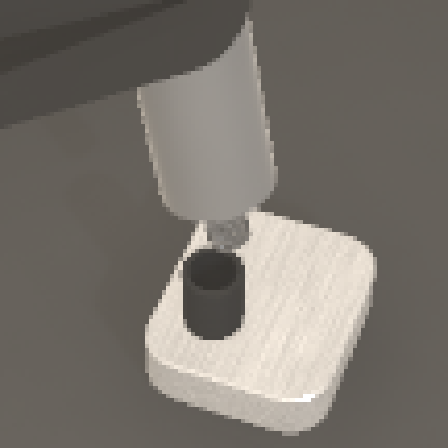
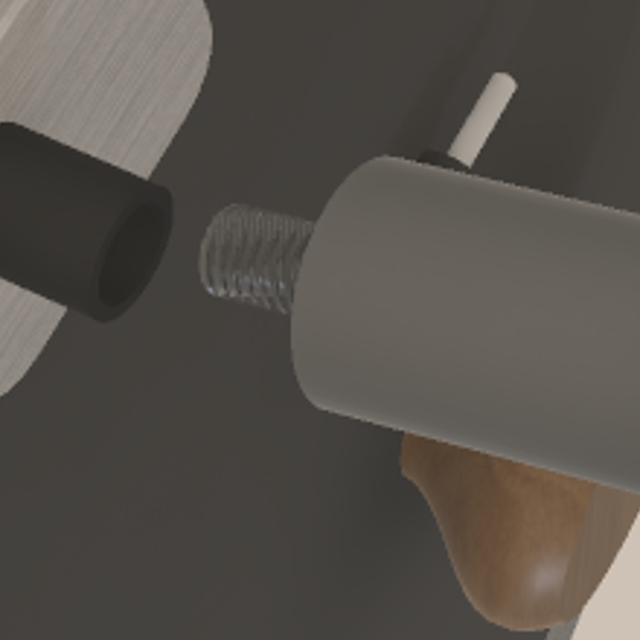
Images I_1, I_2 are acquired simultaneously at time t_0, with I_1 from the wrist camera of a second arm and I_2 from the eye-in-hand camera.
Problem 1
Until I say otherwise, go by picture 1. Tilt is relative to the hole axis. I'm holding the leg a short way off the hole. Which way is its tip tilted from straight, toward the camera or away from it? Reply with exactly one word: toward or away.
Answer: toward
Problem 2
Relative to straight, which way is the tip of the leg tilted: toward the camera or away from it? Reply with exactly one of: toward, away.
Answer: toward
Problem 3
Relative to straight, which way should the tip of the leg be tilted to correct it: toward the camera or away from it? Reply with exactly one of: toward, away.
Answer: away
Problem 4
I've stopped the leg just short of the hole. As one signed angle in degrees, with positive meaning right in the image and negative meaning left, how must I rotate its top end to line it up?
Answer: 9°
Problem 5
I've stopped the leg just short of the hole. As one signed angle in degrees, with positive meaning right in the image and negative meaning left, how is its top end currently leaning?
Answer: -9°
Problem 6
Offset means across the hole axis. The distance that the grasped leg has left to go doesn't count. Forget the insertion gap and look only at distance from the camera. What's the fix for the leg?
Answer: Move it toward the camera.
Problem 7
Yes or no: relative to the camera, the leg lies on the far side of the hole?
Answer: Yes
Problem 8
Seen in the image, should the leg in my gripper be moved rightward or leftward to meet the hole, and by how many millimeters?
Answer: Leftward, 3 mm
